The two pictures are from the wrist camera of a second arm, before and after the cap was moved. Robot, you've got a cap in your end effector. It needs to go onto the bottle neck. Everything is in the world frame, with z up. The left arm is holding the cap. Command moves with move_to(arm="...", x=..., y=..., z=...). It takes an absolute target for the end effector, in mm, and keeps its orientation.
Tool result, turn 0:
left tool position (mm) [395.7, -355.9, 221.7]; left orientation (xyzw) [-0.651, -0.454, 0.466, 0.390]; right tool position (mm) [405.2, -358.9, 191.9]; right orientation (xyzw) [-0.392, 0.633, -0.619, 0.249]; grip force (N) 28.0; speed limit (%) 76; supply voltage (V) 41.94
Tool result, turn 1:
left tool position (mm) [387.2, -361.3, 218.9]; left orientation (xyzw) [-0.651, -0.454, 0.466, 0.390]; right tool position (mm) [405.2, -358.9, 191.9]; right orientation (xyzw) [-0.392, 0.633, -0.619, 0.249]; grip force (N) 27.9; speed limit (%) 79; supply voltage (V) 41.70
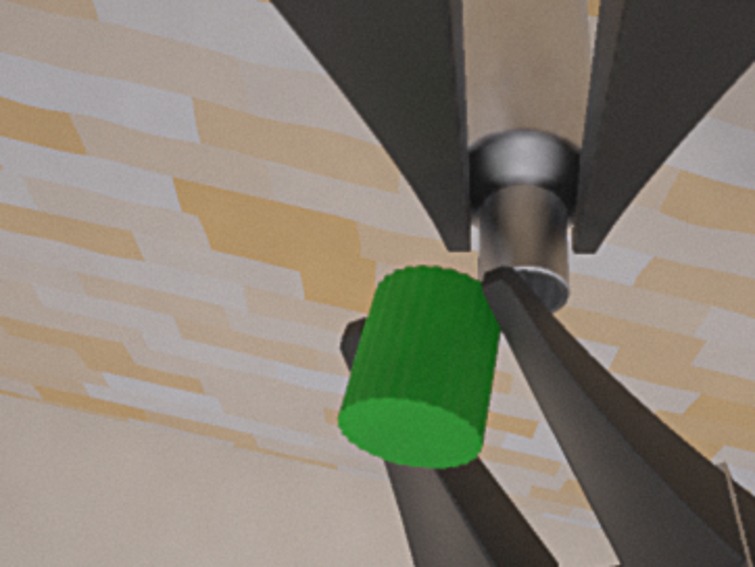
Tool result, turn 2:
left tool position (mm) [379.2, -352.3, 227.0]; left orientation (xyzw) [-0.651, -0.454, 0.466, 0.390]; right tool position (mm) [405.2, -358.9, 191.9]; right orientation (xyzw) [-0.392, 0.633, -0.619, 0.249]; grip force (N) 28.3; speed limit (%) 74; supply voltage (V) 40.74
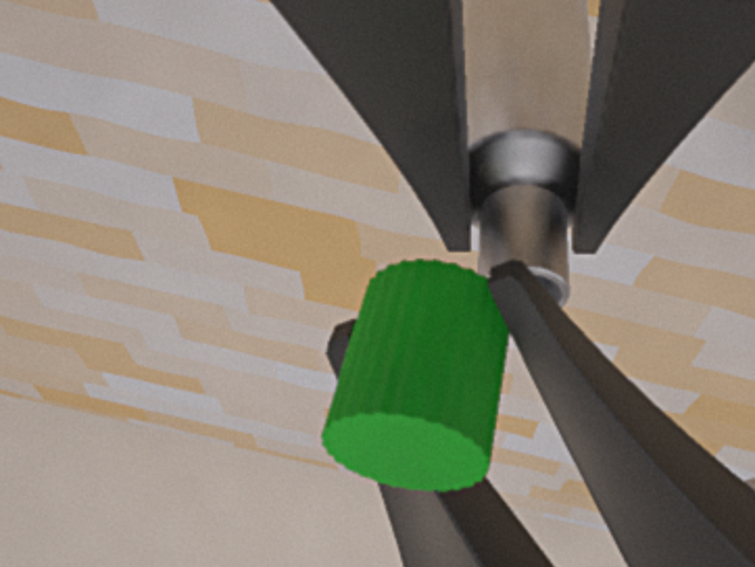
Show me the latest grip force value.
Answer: 28.3 N

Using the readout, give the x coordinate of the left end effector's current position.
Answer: 379.2
